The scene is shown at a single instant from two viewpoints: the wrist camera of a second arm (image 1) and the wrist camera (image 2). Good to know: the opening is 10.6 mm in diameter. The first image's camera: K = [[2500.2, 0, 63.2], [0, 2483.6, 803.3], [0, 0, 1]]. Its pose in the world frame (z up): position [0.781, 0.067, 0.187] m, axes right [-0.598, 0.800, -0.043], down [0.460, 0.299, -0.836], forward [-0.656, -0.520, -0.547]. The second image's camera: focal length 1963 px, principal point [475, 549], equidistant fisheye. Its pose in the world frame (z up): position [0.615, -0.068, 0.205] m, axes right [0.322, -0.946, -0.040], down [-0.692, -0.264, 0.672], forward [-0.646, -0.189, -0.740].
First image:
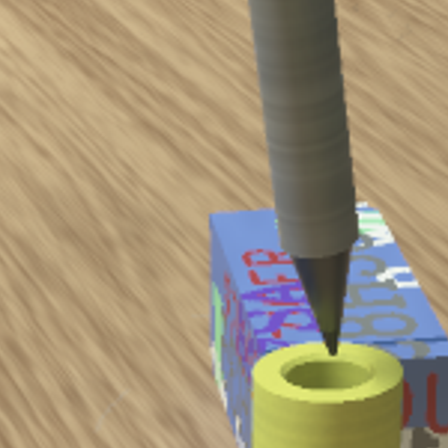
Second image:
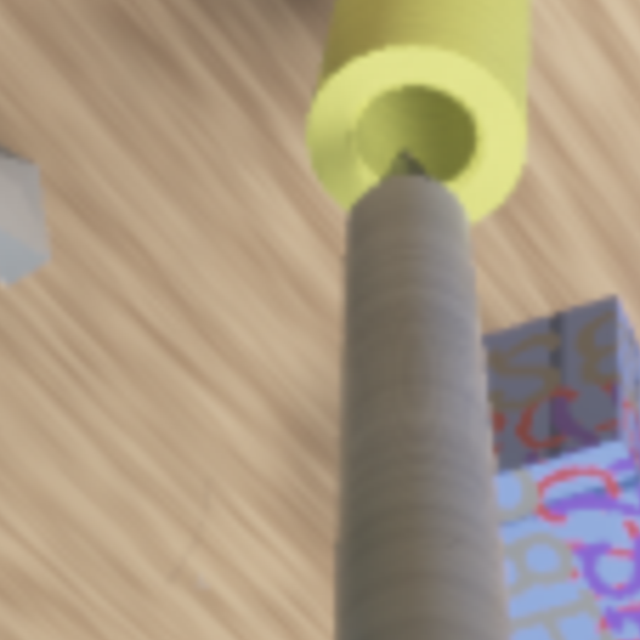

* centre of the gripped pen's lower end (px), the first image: [333, 353]
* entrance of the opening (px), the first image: [327, 371]
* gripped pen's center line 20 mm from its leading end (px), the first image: [316, 209]
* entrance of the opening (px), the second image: [415, 143]
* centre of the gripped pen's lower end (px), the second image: [404, 154]
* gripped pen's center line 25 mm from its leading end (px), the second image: [409, 281]
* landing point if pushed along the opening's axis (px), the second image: [406, 139]
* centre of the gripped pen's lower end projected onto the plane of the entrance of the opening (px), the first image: [332, 372]
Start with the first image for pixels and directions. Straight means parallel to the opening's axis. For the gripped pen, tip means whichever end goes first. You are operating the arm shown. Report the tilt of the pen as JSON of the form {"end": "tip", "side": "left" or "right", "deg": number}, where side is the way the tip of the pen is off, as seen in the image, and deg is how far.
{"end": "tip", "side": "right", "deg": 7}
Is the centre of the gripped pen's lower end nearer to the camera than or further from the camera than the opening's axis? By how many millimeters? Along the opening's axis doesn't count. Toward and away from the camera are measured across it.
nearer, 0.5 mm
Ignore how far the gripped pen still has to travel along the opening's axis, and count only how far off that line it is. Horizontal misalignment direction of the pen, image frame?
right
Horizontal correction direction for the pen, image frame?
left
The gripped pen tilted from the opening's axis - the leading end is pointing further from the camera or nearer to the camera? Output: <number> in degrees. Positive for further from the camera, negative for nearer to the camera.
8
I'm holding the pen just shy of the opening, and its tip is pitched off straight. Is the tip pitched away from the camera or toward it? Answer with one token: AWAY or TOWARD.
AWAY
